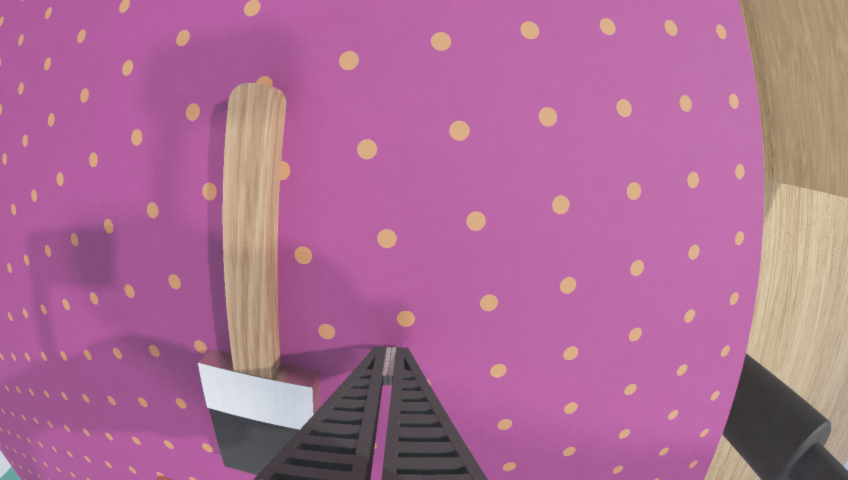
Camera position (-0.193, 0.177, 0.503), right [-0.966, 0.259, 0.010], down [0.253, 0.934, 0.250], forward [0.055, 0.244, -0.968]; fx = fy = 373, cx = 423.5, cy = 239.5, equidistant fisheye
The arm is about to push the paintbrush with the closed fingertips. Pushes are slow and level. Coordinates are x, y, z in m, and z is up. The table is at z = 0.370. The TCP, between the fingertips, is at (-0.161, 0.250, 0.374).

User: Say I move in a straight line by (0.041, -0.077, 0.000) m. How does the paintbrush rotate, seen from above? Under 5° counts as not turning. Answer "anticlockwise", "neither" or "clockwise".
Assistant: anticlockwise

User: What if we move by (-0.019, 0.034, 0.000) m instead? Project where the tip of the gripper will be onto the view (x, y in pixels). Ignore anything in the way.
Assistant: (456, 404)
